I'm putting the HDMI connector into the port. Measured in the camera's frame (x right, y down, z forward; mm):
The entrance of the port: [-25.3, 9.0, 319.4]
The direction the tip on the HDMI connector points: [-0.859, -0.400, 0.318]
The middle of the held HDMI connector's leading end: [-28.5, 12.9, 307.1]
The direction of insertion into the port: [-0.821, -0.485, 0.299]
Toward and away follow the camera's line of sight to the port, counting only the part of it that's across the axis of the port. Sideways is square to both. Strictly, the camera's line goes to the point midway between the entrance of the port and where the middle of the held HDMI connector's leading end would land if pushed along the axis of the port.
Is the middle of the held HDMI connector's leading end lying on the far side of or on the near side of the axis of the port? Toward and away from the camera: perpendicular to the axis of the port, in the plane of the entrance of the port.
near side

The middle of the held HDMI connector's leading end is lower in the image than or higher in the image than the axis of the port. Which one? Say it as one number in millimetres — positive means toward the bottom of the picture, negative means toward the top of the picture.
5.9

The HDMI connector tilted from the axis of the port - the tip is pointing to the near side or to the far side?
far side

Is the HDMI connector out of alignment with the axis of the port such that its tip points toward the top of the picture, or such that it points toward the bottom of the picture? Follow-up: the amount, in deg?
5° down
